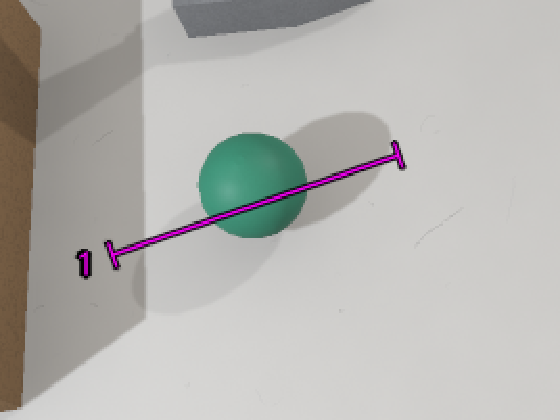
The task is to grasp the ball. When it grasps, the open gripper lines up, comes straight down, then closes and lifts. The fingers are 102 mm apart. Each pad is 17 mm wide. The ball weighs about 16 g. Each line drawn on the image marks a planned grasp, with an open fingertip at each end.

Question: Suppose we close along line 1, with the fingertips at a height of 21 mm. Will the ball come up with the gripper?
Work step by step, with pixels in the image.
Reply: Open fingertips: (112, 254) and (398, 155)
Way in: clear.
The fingers overlap it by 16 mm from their tips.
Width at the pads: 36 mm
Once gripped, the pads press on it about 10° from head-on.
Weight: about 16 g
Center of mass: (253, 185), 9 mm horizontally from the middle of where it's gripped
The pads can hold that.
Answer: Yes.
